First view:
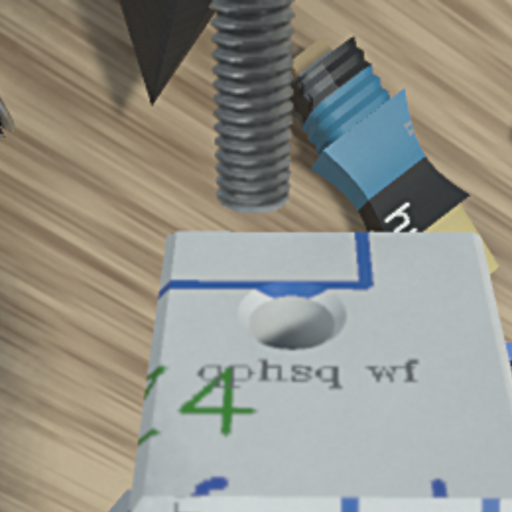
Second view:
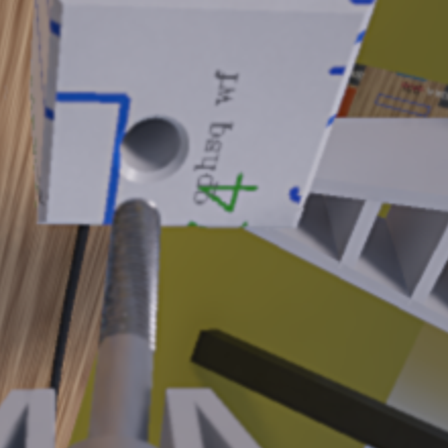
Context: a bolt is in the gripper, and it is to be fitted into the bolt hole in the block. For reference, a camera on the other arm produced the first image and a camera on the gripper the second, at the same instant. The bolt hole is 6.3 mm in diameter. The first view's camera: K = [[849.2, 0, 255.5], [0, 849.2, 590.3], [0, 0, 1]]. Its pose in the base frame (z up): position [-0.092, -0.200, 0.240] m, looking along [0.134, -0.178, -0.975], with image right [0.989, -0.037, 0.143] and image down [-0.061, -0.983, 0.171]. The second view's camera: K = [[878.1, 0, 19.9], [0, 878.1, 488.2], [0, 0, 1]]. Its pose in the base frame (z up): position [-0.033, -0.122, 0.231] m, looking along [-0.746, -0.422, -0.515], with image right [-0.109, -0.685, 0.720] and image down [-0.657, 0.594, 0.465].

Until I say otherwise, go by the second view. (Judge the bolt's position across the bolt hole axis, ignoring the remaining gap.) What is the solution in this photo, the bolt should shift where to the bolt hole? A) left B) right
B
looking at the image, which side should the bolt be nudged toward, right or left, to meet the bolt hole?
right
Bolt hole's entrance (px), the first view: [291, 314]
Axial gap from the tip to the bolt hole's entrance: 8 mm
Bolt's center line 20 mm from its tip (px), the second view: [125, 355]
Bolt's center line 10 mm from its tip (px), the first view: [252, 22]
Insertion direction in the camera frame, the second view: [-0.02, -0.80, 0.60]
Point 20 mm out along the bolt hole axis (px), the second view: [176, 276]
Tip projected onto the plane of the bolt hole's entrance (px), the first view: [254, 297]
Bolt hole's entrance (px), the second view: [151, 150]
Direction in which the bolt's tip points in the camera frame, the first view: [0.00, 0.69, 0.72]
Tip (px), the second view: [136, 217]
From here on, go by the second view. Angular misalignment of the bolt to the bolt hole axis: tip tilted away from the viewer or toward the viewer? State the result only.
Away
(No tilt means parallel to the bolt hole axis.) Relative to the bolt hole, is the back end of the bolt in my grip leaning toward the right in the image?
No
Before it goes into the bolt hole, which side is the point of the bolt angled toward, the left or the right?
It's angled toward the right.
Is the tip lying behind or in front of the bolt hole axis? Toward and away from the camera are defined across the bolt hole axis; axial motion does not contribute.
Behind
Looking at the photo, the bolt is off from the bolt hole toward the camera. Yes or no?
No
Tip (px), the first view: [253, 199]
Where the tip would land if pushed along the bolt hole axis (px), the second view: [129, 173]
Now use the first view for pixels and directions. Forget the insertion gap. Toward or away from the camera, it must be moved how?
Toward the camera
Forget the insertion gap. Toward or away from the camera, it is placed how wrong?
Too far away from the camera
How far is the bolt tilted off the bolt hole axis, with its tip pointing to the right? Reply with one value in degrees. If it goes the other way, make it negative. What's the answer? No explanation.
0
